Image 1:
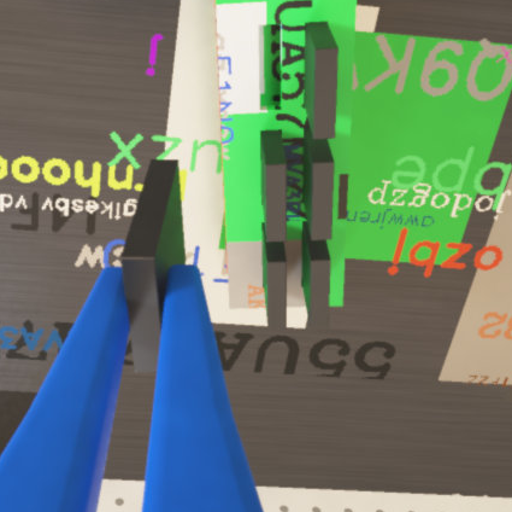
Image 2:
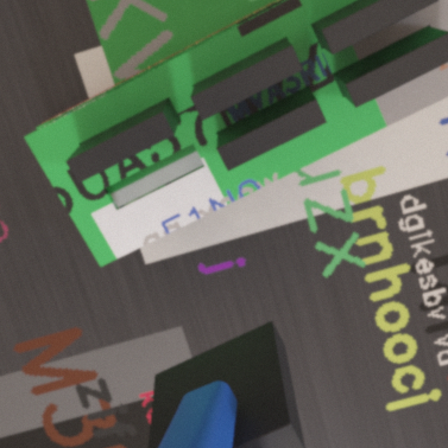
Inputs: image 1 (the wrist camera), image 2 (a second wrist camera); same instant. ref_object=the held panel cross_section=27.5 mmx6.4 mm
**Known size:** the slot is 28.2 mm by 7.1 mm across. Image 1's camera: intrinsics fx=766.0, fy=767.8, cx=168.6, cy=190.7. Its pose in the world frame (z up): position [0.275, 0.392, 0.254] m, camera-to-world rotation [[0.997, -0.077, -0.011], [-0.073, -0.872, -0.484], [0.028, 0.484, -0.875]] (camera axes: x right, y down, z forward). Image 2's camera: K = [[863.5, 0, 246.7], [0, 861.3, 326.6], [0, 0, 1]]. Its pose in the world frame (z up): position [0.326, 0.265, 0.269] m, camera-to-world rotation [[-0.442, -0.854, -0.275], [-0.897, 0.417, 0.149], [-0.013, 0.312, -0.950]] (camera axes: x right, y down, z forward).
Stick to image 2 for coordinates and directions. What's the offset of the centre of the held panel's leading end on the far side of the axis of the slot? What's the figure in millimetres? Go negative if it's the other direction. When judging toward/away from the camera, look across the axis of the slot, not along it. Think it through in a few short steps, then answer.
Image 2: leading end at (219, 359), slot at (154, 177)
Image 1: leading end at (169, 211), slot at (270, 68)
Let g be the gap along the axis, d the offset away from image 2's camera, and s the offset to the right in image 2
s ≈ 22.4 mm
In image 2 it looks 30.7 mm out along the axis: 0.23 g + 0.95 d - 0.19 s = 30.7
In image 1 it looks 27.8 mm out along the axis: 0.35 g - 0.67 d + 0.65 s = 27.8
Solving: g = 74.0 mm, d = 18.9 mm
Final answer: +18.9
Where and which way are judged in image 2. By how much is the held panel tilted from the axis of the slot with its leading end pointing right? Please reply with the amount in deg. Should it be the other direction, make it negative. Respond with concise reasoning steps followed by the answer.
Leading end at (219, 359)
10 mm back along its center line: (220, 382)
If it were straight, that would be at (219, 379)
The difference has a component of 2.0 px right
At about 4.98 px/mm, that's 2.0 / 4.98 = 0.4 mm
Its rear end leans asin(0.4 / 10) = 2° that way, so its leading end points left
Final answer: -2
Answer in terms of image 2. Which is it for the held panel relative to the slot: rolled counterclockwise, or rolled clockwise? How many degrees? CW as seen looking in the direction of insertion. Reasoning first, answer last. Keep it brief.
Across its leading end, its midline runs from (162, 385) to (278, 332)
Matched to the slot, that would run from (162, 385) to (278, 332)
So it's rolled about 0°
Final answer: 0 degrees
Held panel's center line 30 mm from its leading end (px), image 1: (151, 286)
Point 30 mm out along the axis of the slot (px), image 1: (277, 105)
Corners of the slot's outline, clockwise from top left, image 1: (258, 24), (281, 23), (281, 109), (259, 110)
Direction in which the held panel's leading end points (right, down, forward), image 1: [0.12, -0.49, 0.86]
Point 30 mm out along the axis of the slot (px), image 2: (144, 203)
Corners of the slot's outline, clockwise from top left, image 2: (104, 188), (193, 143), (204, 166), (116, 210)
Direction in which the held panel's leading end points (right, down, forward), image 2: [-0.05, -0.44, 0.90]
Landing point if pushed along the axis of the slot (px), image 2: (221, 254)
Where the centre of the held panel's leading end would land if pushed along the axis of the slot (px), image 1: (180, 92)
